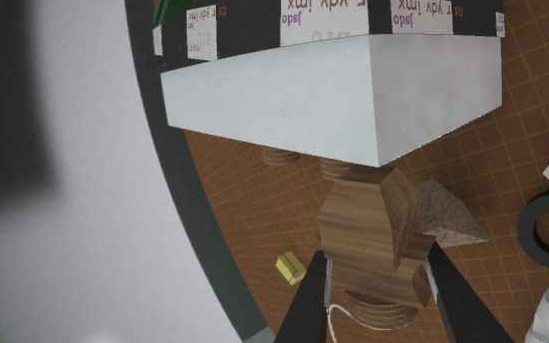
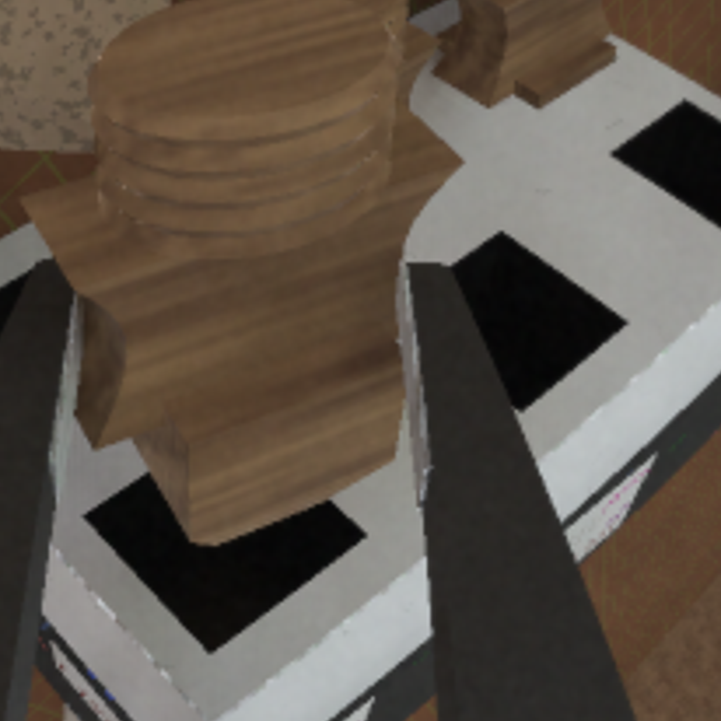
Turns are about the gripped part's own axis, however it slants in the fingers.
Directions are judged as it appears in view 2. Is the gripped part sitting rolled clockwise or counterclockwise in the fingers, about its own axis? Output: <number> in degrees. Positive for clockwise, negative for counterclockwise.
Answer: -28

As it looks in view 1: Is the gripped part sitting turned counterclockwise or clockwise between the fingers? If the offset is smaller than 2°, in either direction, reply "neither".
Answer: clockwise

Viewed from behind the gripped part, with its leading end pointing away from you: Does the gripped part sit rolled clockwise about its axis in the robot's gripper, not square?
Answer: no

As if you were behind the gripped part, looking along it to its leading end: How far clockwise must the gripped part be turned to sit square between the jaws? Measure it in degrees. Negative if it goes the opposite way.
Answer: 28
